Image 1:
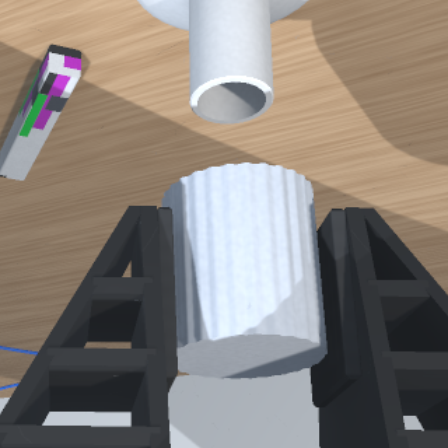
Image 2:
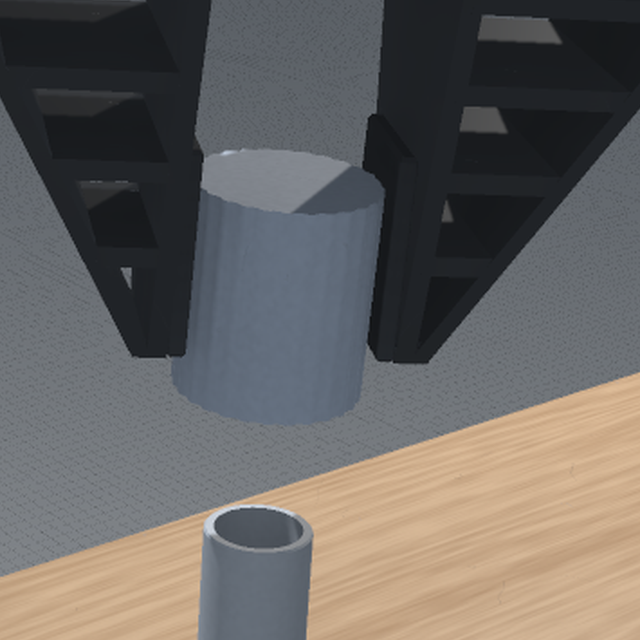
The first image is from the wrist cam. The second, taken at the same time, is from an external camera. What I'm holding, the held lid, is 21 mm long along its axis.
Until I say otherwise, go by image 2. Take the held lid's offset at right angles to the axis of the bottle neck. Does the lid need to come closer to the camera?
Yes.
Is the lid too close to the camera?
No.
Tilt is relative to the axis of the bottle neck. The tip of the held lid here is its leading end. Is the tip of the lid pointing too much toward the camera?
No
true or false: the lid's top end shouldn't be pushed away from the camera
false
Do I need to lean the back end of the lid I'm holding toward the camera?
No.
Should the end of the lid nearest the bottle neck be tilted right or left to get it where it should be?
right
